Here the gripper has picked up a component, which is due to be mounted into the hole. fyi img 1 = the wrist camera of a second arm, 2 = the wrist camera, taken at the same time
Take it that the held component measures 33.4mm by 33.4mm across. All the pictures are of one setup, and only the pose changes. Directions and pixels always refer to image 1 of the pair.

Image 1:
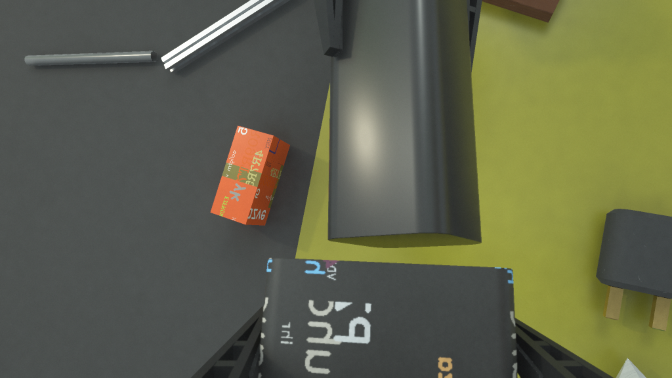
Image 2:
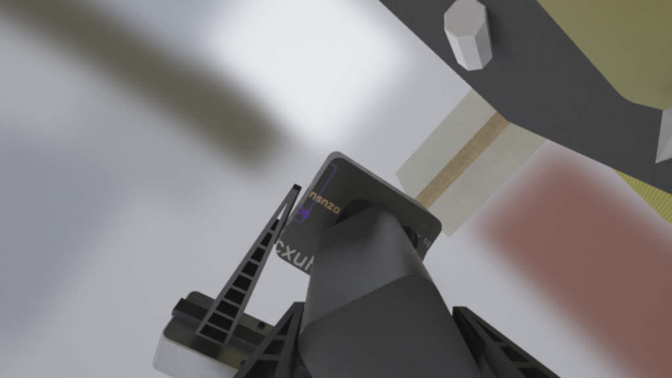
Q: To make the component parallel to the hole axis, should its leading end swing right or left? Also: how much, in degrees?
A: Left, 2 degrees
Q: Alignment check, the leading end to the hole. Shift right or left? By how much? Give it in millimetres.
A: 0 mm
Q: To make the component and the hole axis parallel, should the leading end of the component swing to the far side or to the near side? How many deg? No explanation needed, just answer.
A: Near side, 1 degree
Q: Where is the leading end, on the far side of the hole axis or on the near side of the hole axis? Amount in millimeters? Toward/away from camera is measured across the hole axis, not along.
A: 0 mm
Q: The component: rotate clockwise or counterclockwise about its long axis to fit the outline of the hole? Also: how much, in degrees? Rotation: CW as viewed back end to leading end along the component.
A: Counterclockwise, 29 degrees
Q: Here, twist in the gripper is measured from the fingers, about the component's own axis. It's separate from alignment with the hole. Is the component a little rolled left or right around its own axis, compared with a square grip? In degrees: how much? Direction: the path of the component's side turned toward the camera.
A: Right, 29 degrees
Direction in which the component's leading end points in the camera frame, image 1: [-0.01, 0.98, -0.21]
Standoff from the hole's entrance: 7 mm

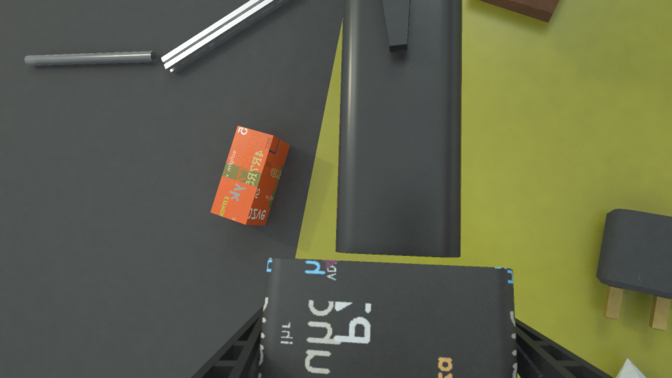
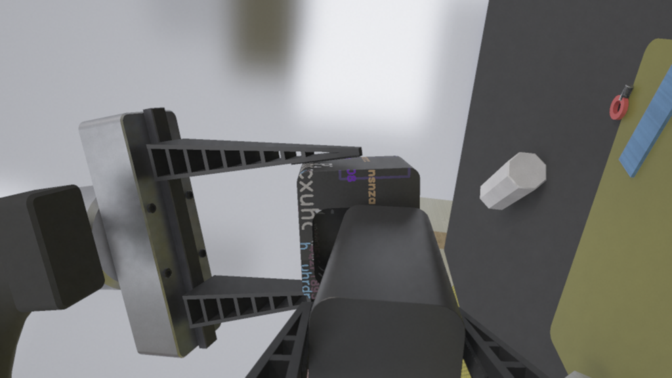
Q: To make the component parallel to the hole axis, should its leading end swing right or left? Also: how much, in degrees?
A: 0 degrees
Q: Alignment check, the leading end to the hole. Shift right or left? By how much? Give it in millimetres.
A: Right, 2 mm
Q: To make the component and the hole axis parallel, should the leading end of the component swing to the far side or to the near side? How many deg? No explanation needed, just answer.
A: Near side, 8 degrees
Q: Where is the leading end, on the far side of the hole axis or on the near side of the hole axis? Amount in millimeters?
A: Far side, 11 mm
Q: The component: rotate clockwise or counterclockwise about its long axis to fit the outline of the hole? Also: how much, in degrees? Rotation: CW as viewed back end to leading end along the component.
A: Counterclockwise, 3 degrees
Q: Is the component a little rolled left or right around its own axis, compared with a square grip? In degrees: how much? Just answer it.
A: 0 degrees
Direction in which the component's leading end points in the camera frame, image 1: [-0.03, 1.00, -0.08]
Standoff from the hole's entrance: 5 mm

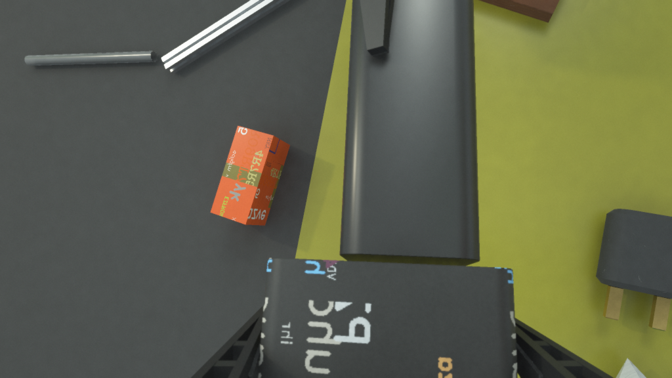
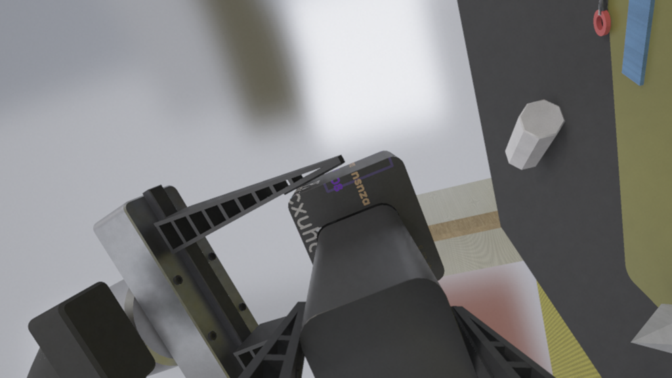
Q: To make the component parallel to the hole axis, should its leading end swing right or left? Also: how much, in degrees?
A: 0 degrees
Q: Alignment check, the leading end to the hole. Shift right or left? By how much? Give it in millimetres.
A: 0 mm
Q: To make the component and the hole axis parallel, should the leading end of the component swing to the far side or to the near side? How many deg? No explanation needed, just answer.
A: 0 degrees
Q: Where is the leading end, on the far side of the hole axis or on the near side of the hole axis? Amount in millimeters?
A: 0 mm
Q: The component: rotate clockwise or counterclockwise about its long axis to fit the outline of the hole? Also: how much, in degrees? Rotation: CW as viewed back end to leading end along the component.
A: 0 degrees
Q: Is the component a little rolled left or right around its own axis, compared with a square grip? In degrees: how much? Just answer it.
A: Right, 24 degrees
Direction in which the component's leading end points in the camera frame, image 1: [-0.05, 0.97, -0.23]
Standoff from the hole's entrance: 2 mm

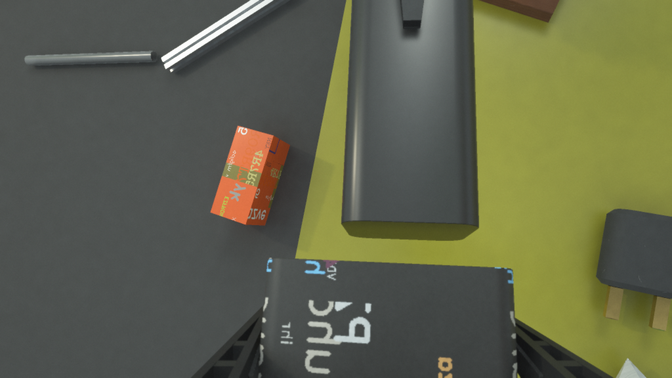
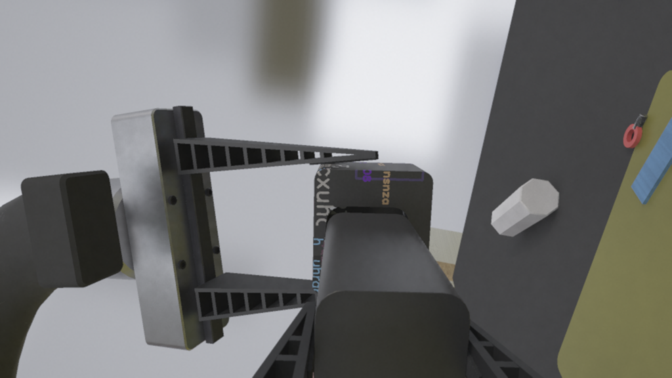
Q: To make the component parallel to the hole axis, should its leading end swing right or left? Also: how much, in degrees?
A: 0 degrees
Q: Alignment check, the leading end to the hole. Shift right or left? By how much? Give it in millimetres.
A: 0 mm
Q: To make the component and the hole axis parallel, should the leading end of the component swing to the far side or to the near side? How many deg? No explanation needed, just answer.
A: 0 degrees
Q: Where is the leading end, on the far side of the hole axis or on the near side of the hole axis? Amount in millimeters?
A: 0 mm
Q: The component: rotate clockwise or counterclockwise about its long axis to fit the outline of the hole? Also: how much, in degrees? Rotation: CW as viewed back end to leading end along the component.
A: 0 degrees
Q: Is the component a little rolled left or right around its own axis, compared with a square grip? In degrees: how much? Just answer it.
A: 0 degrees
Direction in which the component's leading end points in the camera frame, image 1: [-0.05, 0.97, -0.23]
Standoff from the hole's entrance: 10 mm

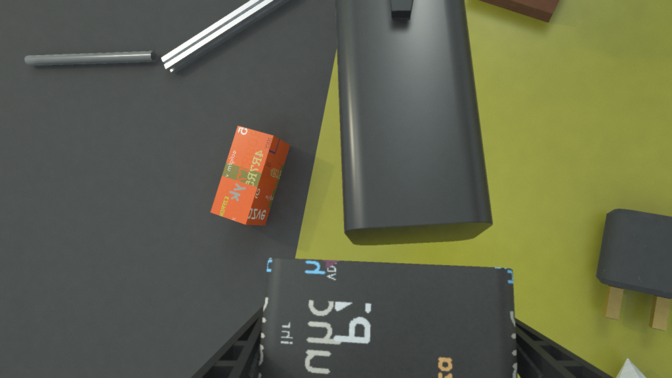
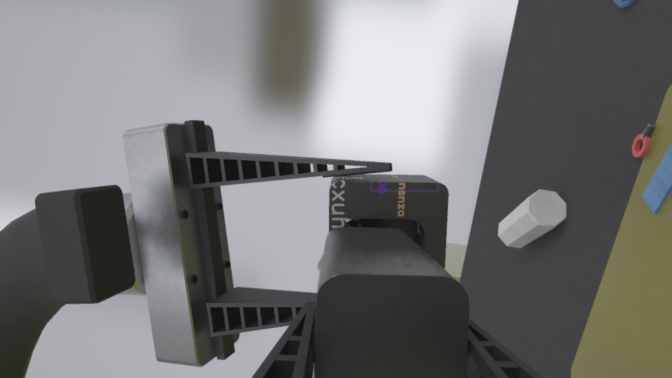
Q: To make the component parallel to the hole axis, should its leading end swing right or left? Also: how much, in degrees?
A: Left, 5 degrees
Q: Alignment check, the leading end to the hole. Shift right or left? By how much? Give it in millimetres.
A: Left, 2 mm
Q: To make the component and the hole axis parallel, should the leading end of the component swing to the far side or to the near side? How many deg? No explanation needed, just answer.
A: 0 degrees
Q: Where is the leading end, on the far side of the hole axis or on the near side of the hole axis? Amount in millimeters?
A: Near side, 7 mm
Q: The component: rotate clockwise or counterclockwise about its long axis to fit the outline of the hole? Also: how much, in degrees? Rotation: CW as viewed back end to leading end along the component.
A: Counterclockwise, 1 degree
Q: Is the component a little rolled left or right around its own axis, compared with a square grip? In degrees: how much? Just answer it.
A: 0 degrees
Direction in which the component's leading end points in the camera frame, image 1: [0.03, 0.97, -0.24]
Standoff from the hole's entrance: 8 mm
